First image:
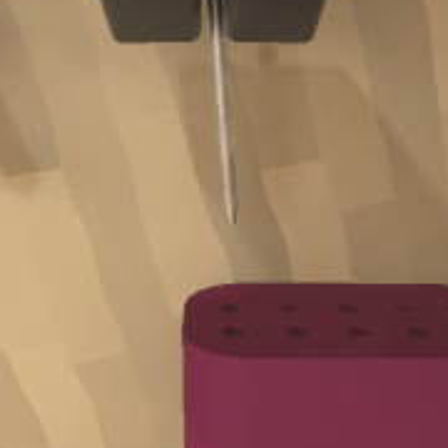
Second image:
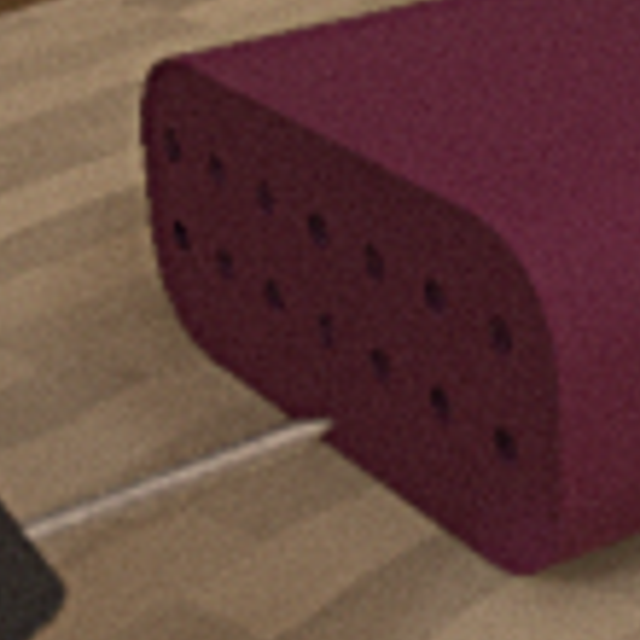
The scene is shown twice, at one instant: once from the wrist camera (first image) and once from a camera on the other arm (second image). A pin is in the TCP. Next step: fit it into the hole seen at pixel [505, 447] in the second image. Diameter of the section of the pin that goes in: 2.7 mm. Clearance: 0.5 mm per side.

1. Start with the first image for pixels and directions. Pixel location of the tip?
(232, 229)
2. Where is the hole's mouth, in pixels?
(232, 308)
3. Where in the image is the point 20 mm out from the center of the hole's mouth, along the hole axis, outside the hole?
(233, 200)
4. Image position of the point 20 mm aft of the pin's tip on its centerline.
(223, 107)
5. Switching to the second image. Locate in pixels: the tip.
(331, 422)
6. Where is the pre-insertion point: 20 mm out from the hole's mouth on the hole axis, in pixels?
(306, 516)
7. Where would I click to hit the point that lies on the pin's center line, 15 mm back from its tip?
(174, 482)
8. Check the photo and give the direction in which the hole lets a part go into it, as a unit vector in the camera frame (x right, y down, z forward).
[0.83, -0.24, 0.51]
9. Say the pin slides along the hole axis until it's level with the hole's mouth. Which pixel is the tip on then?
(503, 367)
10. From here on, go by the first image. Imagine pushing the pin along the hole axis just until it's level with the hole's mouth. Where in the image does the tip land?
(232, 325)
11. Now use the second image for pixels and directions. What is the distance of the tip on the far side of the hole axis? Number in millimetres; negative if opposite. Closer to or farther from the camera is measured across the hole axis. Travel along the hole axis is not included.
-4
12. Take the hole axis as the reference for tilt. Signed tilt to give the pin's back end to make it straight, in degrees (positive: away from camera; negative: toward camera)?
+4°
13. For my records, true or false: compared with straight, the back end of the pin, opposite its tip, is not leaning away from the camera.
True
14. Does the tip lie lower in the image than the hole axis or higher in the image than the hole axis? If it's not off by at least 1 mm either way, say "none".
Higher
